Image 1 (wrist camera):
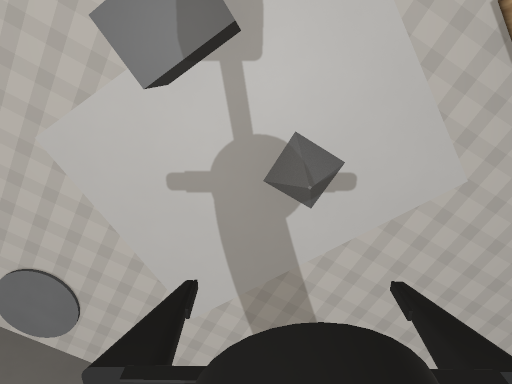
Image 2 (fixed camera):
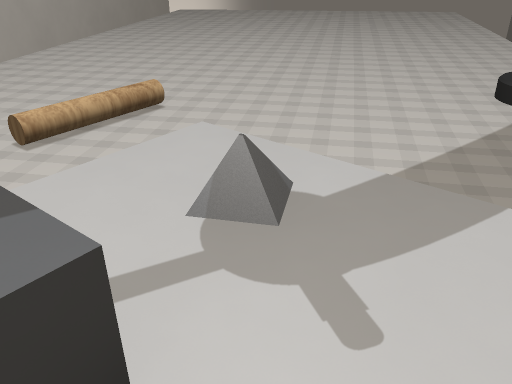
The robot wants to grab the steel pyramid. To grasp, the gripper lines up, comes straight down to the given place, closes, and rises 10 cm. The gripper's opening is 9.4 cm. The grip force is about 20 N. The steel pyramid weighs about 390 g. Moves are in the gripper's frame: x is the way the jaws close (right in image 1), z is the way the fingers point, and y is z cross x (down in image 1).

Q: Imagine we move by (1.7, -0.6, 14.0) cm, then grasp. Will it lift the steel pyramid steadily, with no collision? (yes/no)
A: no
